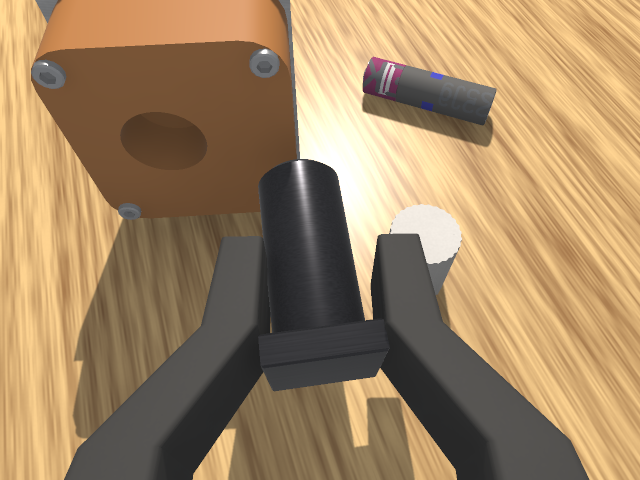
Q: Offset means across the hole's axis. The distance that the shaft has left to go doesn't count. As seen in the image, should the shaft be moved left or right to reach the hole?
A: Left
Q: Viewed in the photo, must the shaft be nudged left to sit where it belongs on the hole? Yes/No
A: Yes
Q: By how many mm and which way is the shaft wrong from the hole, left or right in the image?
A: 34.9 mm right
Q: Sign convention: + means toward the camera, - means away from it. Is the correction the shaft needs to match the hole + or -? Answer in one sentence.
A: The correction is +.
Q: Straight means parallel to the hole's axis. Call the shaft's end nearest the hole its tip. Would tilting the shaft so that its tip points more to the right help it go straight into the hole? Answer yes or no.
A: yes
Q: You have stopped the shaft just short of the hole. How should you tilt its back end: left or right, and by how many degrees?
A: Left, 4.8°
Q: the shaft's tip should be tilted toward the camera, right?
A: no
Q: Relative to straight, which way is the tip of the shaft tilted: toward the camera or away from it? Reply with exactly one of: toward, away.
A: toward
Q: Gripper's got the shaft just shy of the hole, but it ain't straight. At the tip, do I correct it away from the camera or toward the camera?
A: Away
